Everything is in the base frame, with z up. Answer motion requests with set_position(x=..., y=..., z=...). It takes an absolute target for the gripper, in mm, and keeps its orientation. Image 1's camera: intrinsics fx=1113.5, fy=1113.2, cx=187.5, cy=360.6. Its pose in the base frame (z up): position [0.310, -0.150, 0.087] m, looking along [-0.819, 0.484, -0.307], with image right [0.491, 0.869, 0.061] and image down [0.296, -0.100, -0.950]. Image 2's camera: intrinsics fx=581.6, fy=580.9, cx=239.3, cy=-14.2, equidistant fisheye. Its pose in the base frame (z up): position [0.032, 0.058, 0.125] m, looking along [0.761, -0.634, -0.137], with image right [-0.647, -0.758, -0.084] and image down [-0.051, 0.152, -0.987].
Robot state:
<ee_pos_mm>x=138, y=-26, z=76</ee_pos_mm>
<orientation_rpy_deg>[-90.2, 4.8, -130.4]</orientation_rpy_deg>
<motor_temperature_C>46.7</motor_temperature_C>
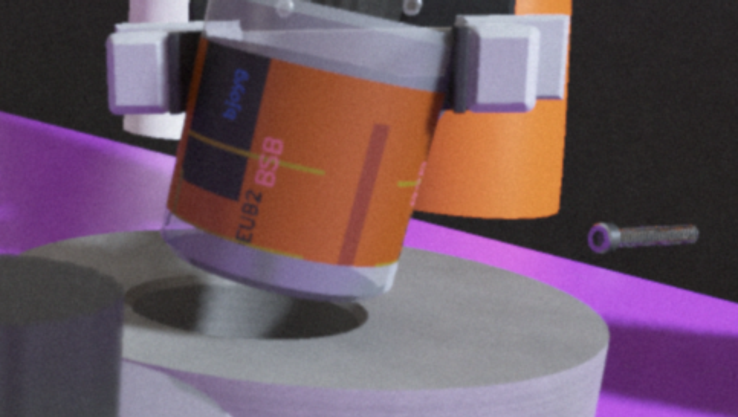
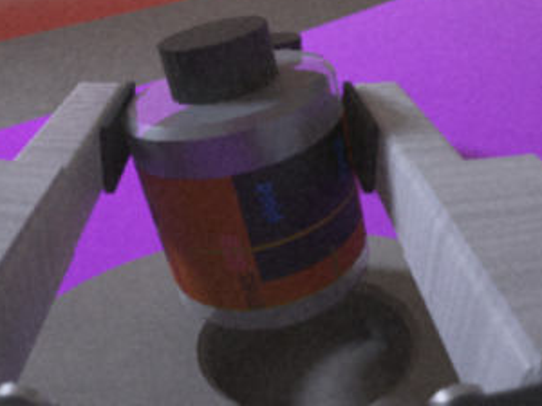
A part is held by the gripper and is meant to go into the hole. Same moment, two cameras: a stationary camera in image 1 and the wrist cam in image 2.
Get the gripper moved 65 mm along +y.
set_position(x=138, y=39, z=76)
